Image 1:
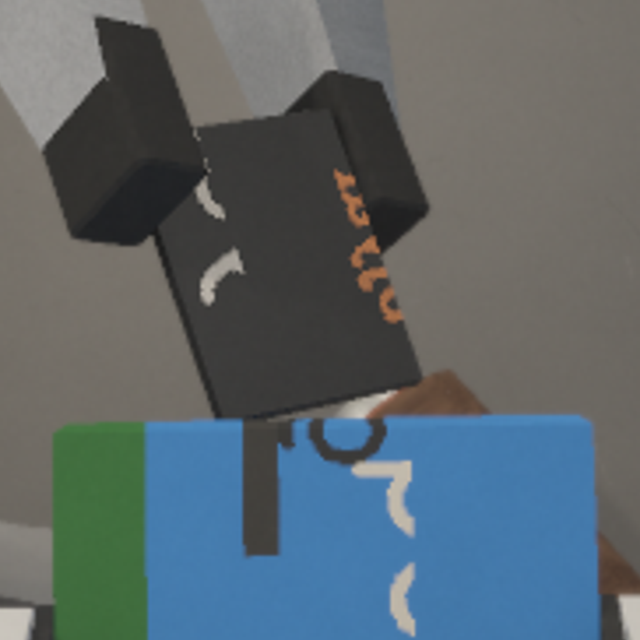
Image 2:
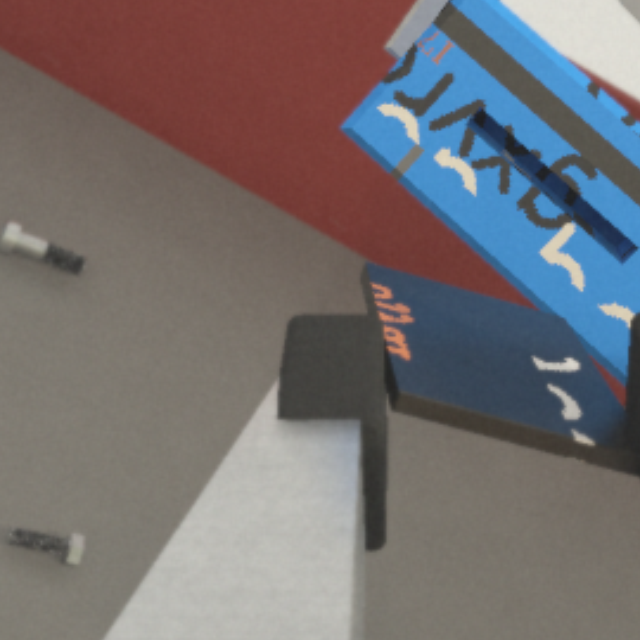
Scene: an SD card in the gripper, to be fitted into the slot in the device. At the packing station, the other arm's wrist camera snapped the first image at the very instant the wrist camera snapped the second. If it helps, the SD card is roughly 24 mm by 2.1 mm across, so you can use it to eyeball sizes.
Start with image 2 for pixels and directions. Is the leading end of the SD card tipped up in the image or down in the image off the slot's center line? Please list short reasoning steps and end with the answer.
Leading end at (462, 297)
30 mm back along its center line: (520, 425)
If it were straight, that would be at (438, 363)
The difference has a component of 62.0 px down in the image
At about 11.14 px/mm, that's 62.0 / 11.14 = 5.6 mm
Its back end leans asin(5.6 / 30) = 11° that way, so its leading end points up in the image
=> Up
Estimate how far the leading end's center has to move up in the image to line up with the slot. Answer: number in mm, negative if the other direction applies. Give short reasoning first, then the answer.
Leading end at (462, 297), slot at (551, 185)
Gap along the axis ≈ 8.4 mm
Pushed straight in, it lands at (467, 283)
Its miss has a component of 101.0 px down in the image
Scale that way ≈ 8.32 px/mm
Offset = 101.0 / 8.32 = 12.1 mm
=> 12.1
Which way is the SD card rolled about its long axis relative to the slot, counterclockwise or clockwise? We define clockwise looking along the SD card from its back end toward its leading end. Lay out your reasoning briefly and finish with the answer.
Across its leading end, its midline runs from (362, 268) to (560, 325)
Matched to the slot, that would run from (383, 233) to (538, 359)
So it's rolled about 23° counterclockwise
=> Counterclockwise
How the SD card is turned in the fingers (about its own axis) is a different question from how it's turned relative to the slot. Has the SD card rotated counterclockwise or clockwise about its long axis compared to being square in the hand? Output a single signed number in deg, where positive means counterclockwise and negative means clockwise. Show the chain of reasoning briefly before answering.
Across its leading end, its midline runs from (362, 268) to (560, 325)
Square in the fingers, that would run from (357, 303) to (567, 291)
So it's rolled about 20° clockwise
=> -20
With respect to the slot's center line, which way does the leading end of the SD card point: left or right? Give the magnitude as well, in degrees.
Left, 14 degrees
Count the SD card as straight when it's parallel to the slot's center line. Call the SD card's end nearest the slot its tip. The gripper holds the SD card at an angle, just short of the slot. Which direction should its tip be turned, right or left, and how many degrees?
Right, 14 degrees
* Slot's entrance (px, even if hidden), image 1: (332, 447)
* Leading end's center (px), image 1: (323, 404)
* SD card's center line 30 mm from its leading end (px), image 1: (233, 143)
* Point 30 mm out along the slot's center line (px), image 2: (552, 216)
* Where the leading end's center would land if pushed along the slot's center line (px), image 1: (325, 483)
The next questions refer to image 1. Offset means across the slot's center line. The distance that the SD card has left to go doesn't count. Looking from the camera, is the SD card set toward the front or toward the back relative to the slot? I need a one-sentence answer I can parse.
It is set toward the back.
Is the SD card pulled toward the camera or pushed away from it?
pushed
